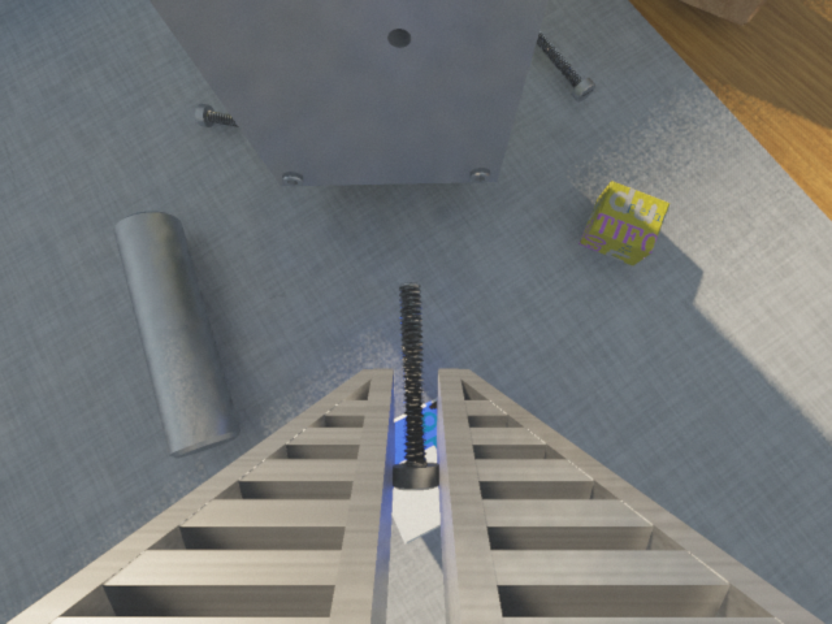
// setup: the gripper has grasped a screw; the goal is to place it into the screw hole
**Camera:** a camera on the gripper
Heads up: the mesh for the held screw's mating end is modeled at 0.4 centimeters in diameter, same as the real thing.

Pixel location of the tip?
(410, 285)
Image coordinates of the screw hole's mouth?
(399, 38)
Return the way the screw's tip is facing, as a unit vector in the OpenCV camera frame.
[-0.03, -0.98, 0.20]
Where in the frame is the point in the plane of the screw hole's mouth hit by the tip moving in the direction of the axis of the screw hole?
(410, 63)
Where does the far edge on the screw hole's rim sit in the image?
(399, 47)
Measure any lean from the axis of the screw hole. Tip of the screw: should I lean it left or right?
Right.
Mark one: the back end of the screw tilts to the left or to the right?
right
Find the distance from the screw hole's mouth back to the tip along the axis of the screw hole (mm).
44.2 mm
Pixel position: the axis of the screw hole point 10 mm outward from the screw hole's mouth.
(399, 87)
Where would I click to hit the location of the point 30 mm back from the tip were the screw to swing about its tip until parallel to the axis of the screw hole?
(409, 467)
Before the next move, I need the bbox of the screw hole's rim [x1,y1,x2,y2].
[387, 28, 411, 47]
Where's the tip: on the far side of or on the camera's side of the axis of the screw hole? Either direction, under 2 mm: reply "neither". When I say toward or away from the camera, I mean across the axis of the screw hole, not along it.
Far side
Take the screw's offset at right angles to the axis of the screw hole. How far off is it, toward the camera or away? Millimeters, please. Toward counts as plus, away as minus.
-5.9 mm
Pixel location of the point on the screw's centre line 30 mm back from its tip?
(415, 466)
